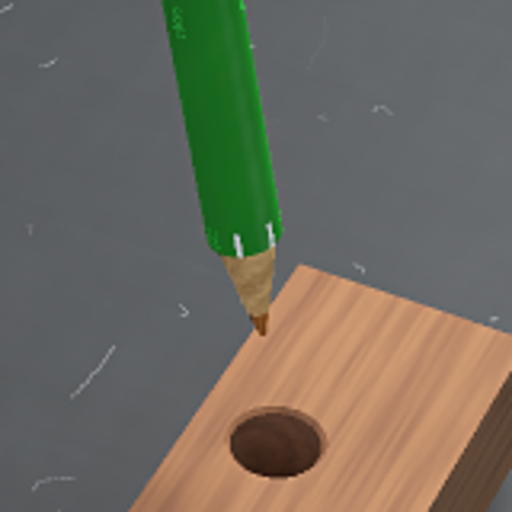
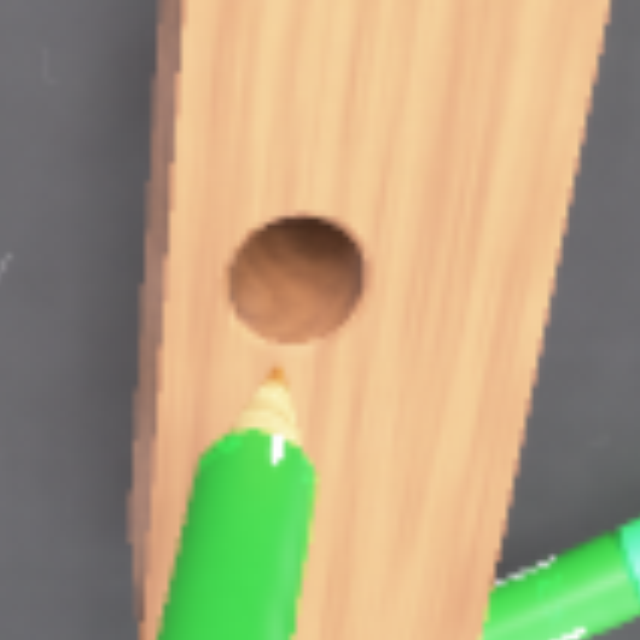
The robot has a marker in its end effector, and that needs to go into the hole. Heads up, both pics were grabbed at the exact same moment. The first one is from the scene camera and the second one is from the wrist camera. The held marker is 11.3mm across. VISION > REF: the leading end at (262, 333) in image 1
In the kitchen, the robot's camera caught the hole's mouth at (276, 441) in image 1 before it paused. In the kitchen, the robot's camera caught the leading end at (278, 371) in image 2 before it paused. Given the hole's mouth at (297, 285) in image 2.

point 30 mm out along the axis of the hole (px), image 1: (285, 298)
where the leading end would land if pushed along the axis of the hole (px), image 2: (260, 269)
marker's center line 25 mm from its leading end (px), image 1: (239, 203)
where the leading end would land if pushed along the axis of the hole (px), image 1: (257, 426)
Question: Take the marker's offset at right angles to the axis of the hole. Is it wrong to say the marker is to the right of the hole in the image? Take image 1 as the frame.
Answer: Yes
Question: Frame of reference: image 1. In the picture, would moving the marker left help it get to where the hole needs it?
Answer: No
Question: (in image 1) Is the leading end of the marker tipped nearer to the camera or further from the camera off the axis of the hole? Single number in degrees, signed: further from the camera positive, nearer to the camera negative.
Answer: -3
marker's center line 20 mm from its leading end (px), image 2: (255, 488)
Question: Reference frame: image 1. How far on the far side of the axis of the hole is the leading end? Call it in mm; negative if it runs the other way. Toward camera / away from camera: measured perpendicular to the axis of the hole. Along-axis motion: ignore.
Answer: 3.1
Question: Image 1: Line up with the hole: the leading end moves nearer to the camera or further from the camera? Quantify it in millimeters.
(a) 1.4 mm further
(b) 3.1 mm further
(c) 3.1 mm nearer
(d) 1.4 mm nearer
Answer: c
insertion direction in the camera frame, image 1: [-0.03, 0.74, 0.67]
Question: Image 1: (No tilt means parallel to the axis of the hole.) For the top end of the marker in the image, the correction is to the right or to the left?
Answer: right
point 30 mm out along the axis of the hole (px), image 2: (328, 446)
